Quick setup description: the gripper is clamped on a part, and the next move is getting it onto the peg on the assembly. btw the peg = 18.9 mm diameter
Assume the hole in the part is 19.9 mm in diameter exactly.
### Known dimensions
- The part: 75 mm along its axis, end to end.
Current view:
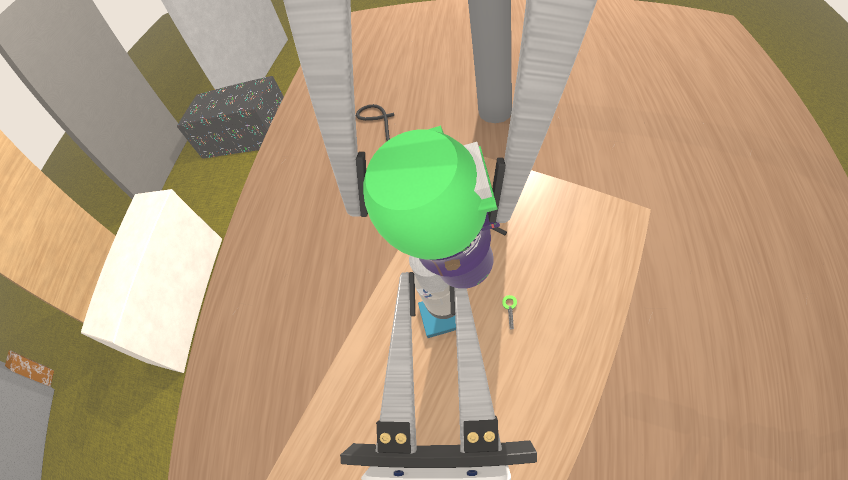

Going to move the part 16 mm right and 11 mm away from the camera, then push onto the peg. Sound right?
Not yet. That move goes the wrong way. Swing the part's back end 8.7° right and 2.3° towards the camera, pivoting on its leading end. Move the part 16 mm left and 11 mm away from the camera. Then push it straight on.
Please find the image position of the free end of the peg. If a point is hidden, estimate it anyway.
[427, 256]
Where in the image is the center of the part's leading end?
[464, 261]
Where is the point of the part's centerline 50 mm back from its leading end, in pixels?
[434, 208]
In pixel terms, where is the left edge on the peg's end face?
[412, 260]
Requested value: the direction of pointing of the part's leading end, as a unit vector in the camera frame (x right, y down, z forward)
[0.29, 0.42, 0.86]
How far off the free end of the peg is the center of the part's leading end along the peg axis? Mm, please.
9 mm
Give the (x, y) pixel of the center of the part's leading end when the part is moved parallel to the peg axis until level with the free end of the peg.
[465, 268]
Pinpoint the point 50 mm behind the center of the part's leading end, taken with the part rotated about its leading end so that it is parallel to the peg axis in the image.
[457, 207]
